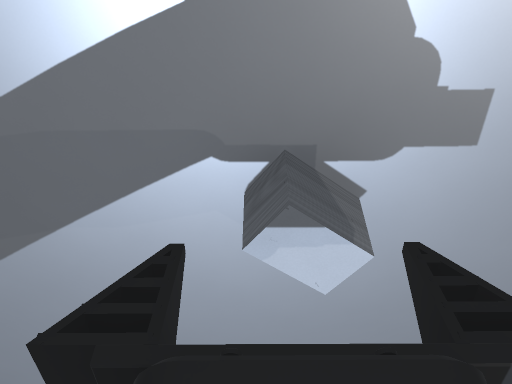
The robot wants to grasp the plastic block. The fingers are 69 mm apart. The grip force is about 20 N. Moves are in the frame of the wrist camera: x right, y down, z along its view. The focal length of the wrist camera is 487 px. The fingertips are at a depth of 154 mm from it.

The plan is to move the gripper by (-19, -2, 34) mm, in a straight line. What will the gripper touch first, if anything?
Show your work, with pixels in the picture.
Path of the gripper's tip: (293, 247) to (238, 232)
Height above the table: 56 mm to 28 mm
After 30 mm, a finger hits the plastic block at (342, 236).
Answer: The plastic block
